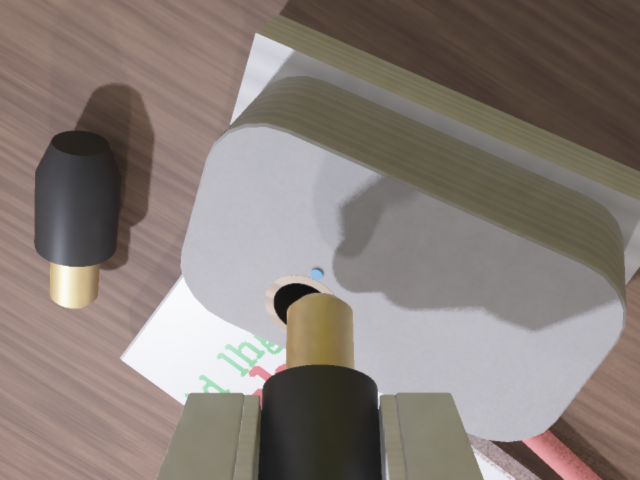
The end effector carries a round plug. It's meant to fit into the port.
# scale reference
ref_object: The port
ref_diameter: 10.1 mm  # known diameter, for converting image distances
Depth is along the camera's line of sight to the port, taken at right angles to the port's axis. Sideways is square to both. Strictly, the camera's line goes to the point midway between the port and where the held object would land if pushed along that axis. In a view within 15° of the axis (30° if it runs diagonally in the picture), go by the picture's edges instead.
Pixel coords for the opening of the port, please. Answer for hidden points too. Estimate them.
[302, 308]
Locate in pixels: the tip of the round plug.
[320, 304]
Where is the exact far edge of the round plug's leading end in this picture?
[312, 315]
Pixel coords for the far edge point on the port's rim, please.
[292, 328]
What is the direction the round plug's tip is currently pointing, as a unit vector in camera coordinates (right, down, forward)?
[0.00, -0.81, 0.59]
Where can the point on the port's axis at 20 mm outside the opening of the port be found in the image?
[260, 391]
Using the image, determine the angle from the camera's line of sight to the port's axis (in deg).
41
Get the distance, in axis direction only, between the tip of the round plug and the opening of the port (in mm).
6.4
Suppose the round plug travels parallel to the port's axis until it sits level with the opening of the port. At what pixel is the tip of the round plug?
[331, 280]
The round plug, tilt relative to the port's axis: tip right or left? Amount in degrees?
22° left
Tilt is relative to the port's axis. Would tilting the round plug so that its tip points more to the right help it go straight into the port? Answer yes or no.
yes
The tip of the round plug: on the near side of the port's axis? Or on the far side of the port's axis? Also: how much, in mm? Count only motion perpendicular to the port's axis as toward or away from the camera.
7.8 mm to the near side
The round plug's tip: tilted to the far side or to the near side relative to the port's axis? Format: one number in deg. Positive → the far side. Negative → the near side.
-15
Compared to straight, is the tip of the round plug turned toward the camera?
Yes
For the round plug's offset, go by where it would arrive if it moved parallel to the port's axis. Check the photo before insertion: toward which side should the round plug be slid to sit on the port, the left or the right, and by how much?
The left, 2.2 mm
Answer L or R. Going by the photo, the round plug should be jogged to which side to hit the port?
L
